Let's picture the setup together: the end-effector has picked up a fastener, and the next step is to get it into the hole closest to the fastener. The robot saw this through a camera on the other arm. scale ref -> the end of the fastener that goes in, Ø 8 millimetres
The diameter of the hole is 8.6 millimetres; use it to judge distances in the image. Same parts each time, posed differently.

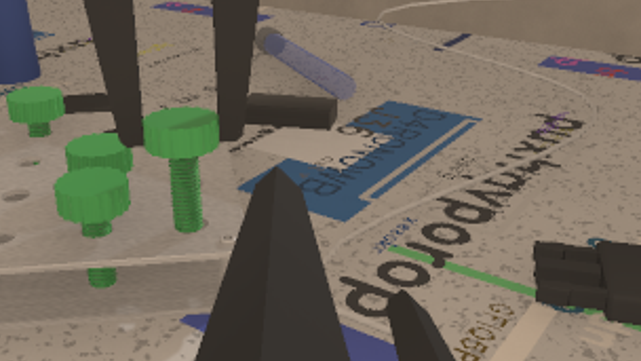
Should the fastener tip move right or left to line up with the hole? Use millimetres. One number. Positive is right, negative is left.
1.1

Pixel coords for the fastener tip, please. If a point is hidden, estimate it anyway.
(188, 227)

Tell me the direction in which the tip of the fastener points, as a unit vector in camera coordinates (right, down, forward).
[0.04, 0.92, 0.40]

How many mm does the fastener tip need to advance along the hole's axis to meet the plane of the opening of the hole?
0.5 mm

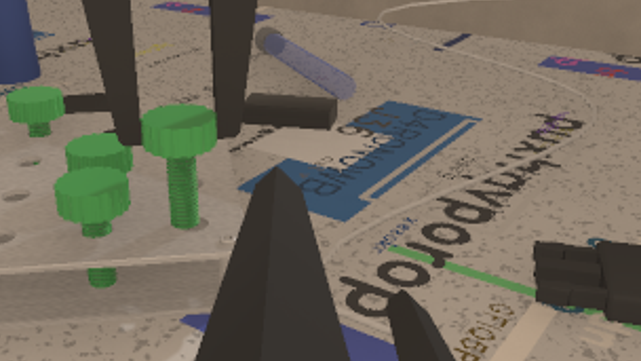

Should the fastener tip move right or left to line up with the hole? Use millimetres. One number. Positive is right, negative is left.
2.1

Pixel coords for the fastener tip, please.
(185, 222)

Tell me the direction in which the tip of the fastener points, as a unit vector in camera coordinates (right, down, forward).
[0.02, 0.90, 0.44]

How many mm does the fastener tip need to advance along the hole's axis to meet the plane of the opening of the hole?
0.5 mm
